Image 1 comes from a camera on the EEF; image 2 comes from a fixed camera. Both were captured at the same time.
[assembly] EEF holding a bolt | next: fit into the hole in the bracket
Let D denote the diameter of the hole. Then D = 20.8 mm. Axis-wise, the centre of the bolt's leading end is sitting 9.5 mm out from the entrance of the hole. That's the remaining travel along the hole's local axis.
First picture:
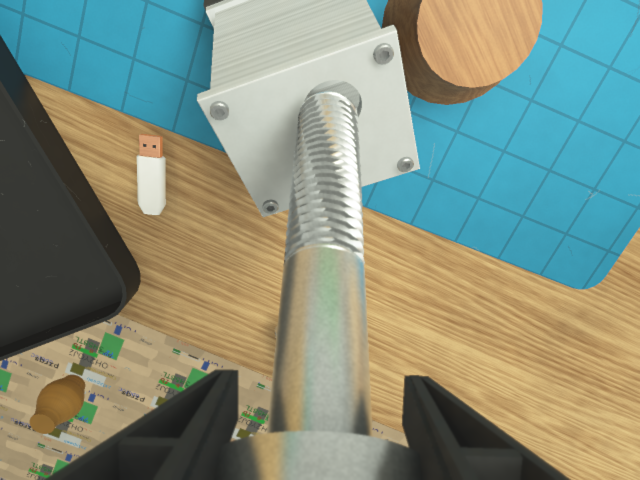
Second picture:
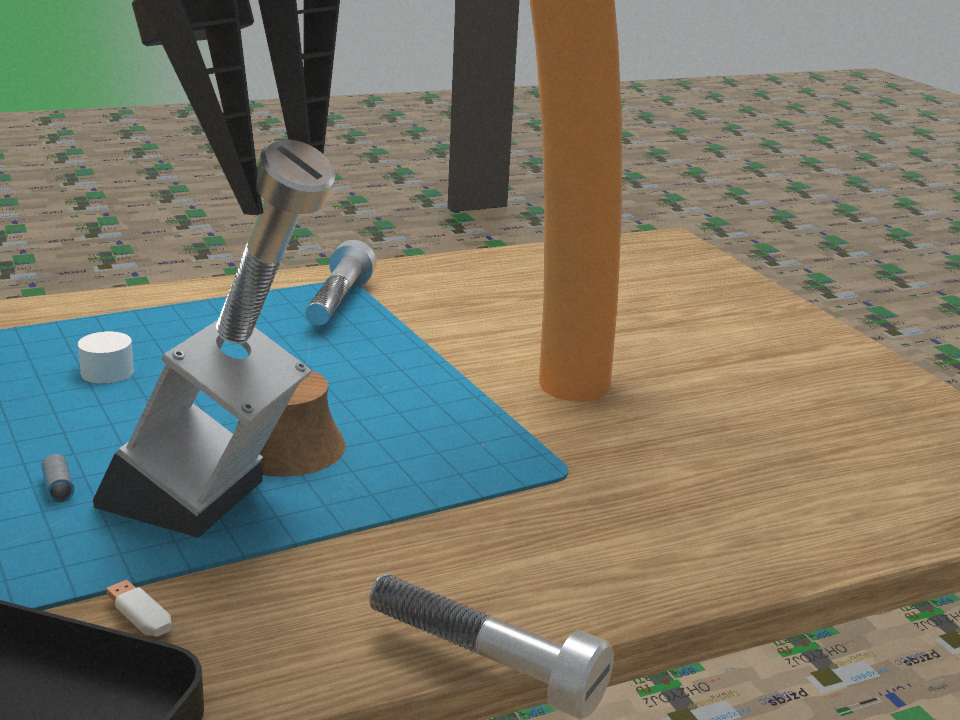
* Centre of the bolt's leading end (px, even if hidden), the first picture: (328,116)
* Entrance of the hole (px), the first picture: (332,107)
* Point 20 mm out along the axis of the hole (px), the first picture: (341,141)
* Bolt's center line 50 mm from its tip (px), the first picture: (325,228)
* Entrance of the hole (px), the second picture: (233,345)
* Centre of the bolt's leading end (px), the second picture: (233,331)
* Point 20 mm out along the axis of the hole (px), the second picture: (247,320)
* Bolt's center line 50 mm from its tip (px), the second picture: (258,268)
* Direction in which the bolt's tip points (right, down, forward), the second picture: [-0.39, 0.65, 0.65]
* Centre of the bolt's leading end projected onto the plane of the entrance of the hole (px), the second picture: (227,343)
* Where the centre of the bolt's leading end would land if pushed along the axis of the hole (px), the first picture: (324,101)
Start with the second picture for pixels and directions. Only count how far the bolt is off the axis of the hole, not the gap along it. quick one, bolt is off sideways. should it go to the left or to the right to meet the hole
to the right
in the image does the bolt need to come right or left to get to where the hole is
right
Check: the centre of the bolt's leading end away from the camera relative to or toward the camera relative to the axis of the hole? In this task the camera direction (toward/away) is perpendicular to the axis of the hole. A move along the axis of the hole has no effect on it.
Toward
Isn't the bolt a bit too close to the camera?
Yes
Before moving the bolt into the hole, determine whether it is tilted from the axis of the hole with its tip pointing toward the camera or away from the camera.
Away
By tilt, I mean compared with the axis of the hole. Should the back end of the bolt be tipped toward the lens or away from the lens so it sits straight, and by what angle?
Away from the lens, 8.2°
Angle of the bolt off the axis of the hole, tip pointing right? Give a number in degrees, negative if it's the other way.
3.8
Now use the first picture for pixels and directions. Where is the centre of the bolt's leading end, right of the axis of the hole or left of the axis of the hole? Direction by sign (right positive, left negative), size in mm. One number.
-2.3
